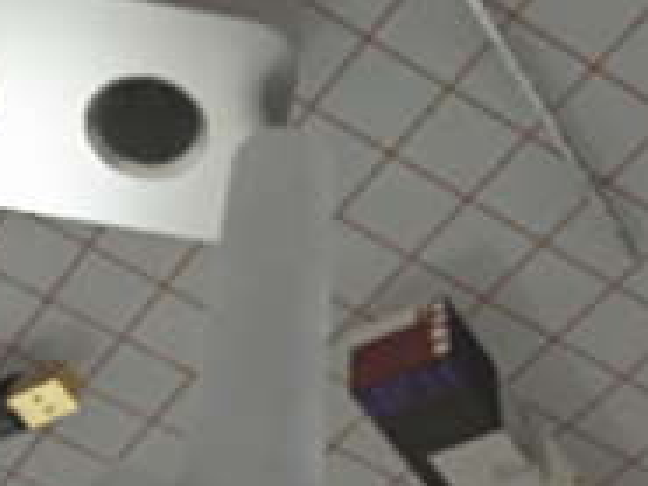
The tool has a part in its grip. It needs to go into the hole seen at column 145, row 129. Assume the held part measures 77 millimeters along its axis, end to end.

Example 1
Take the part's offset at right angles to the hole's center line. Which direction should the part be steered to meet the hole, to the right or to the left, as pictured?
It should be steered to the left.
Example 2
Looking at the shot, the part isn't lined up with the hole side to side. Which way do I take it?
Left
